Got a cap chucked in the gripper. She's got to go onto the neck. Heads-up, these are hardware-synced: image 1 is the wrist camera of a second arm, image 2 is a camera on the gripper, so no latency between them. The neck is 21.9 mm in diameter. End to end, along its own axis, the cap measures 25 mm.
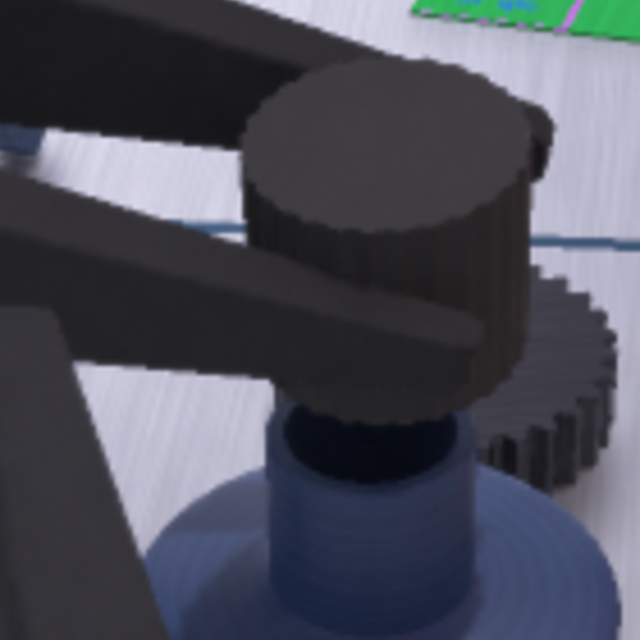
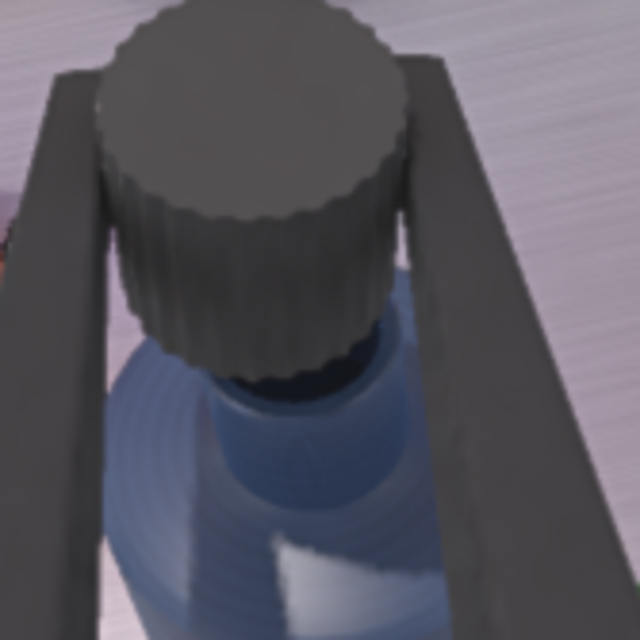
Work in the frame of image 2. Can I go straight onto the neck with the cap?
Not yet. Swing the cap's top 5° left, pivoting on its bottom. Shift the cap 0.3 cm right and 0.2 cm closer to the camera. Then push it straight on.
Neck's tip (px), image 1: (370, 429)
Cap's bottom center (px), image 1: (389, 333)
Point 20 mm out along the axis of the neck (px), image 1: (369, 271)
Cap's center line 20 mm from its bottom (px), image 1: (385, 178)
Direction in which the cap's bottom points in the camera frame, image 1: [0.16, 0.71, 0.68]
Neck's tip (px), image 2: (296, 329)
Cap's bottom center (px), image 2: (258, 262)
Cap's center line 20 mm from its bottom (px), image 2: (252, 129)
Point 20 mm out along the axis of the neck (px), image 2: (275, 212)
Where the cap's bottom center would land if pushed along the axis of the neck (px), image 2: (270, 321)
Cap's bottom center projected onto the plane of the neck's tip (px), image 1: (389, 415)
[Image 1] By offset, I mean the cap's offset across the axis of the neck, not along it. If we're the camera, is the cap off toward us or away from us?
away from us
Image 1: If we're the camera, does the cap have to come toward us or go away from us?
toward us
